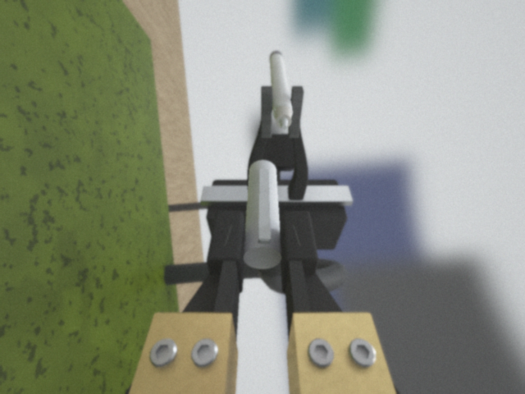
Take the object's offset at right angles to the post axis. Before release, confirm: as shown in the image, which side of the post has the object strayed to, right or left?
Left

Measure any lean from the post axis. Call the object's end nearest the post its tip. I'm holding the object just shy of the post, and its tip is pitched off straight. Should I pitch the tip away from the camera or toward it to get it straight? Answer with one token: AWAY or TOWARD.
TOWARD

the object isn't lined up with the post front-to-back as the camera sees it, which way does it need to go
forward, toward the camera

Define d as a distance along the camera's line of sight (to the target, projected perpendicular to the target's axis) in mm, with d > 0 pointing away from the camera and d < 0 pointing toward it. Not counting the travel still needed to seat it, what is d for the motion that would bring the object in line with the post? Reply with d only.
-4.0

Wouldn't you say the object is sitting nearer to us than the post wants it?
No
